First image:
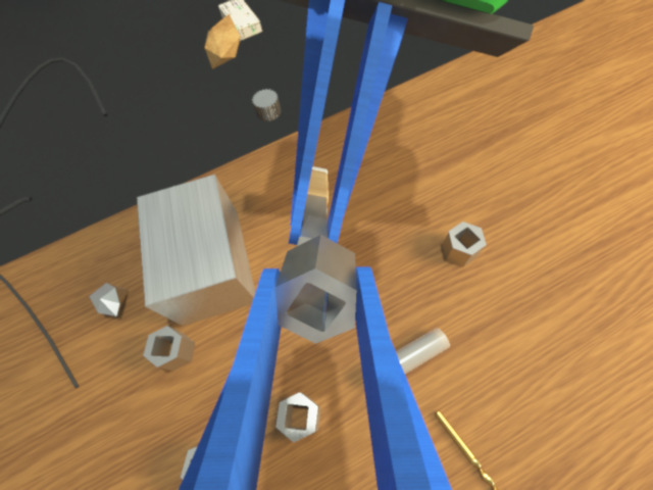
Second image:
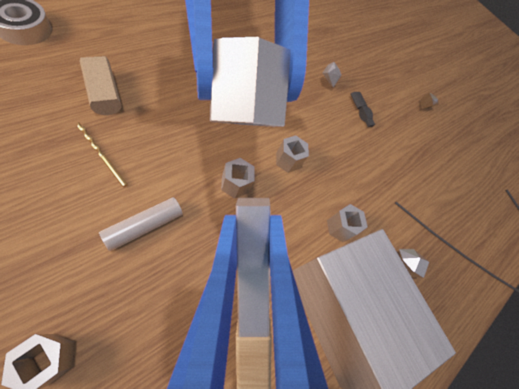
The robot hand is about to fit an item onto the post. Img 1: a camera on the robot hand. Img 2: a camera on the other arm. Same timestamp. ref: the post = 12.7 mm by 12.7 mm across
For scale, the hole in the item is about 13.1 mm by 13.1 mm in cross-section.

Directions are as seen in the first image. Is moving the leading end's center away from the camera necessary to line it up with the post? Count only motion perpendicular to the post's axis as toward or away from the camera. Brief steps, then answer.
The first image: leading end at (320, 268), post at (311, 251)
The second image: leading end at (245, 124), post at (253, 201)
Let g be the gap along the axis, d the offset away from the first image's camera, and s the offset to the right in the first image
s ≈ 3.8 mm
In the first image it looks 5.6 mm out along the axis: 0.47 g + 0.88 d - 0.02 s = 5.6
In the second image it looks 25.7 mm out along the axis: 0.97 g + 0.24 d - 0.04 s = 25.7
Solving: g = 28.9 mm, d = -9.0 mm
Final answer: Yes
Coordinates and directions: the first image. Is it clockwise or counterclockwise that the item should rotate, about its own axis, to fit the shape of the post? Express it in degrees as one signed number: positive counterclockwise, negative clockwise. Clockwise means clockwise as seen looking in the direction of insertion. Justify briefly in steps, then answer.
Across its leading end, its midline runs from (289, 251) to (351, 285)
Matched to the post, that would run from (285, 261) to (355, 276)
So it's rolled about 18° clockwise
Final answer: 18
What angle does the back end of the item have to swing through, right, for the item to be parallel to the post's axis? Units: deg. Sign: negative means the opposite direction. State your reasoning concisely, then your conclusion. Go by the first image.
Leading end at (320, 268)
20 mm back along its center line: (316, 303)
If it were straight, that would be at (320, 304)
The difference has a component of 4.6 px left
At about 3.43 px/mm, that's 4.6 / 3.43 = 1.3 mm
Its back end leans asin(1.3 / 20) = 4° that way, so its leading end points right
Final answer: 4
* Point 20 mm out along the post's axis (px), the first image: (310, 276)
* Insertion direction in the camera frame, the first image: [-0.01, -0.46, 0.89]
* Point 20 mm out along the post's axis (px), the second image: (253, 149)
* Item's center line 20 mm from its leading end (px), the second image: (249, 58)
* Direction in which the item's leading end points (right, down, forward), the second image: [-0.07, 0.97, 0.22]
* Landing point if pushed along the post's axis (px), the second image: (246, 208)
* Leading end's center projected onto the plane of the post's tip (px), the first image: (321, 233)
